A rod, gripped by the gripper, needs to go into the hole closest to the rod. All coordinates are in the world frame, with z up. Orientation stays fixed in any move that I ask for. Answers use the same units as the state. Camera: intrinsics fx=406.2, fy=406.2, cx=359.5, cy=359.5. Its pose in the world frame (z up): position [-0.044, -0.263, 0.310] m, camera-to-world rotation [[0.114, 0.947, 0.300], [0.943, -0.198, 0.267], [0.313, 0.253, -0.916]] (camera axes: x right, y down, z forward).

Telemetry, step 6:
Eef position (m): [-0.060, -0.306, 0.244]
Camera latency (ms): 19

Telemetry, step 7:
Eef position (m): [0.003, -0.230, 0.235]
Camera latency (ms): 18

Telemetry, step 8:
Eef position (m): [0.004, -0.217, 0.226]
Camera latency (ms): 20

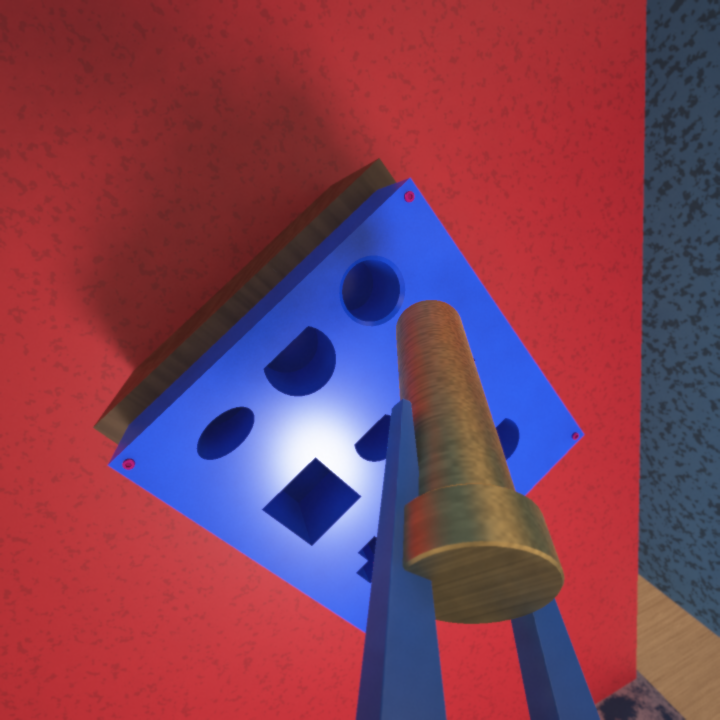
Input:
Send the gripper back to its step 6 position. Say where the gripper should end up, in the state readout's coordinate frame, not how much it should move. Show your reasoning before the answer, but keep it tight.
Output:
Now at [0.004, -0.217, 0.226]
Move by [-0.064, -0.089, 0.018]
x: 0.004 - 0.064 = -0.060
y: -0.217 - 0.089 = -0.306
z: 0.226 + 0.018 = 0.244
Final answer: [-0.060, -0.306, 0.244]
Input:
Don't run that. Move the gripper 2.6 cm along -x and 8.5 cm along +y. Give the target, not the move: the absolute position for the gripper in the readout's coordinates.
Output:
[-0.022, -0.132, 0.226]
